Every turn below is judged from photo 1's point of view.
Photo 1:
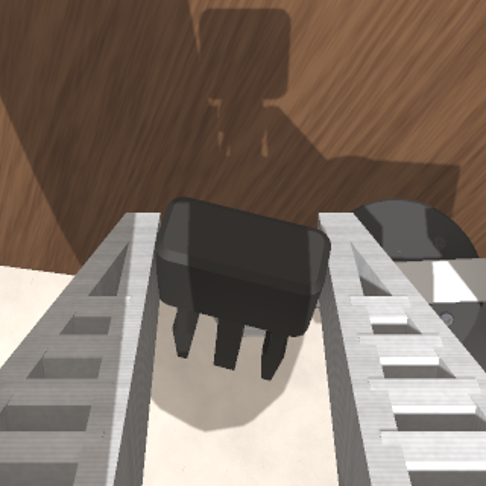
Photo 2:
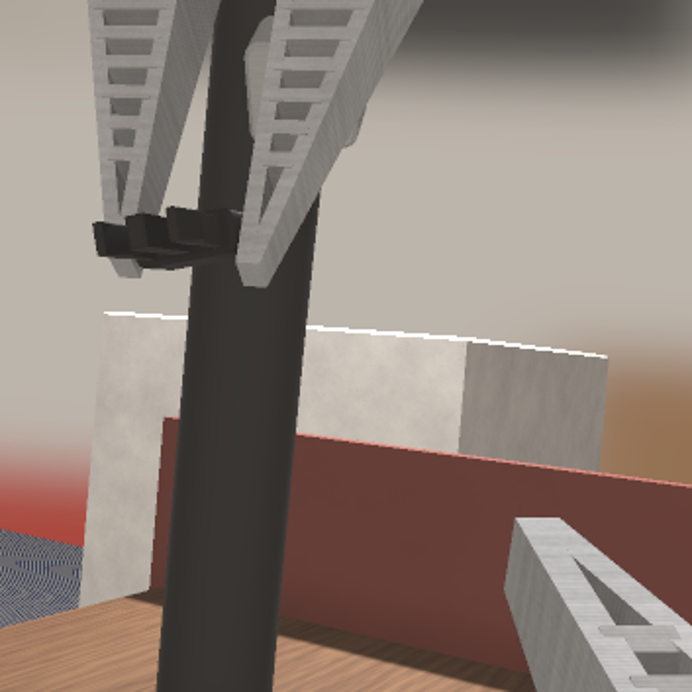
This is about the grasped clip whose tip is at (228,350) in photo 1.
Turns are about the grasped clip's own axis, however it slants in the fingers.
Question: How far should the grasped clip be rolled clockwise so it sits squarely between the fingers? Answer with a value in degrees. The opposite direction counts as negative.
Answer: -14
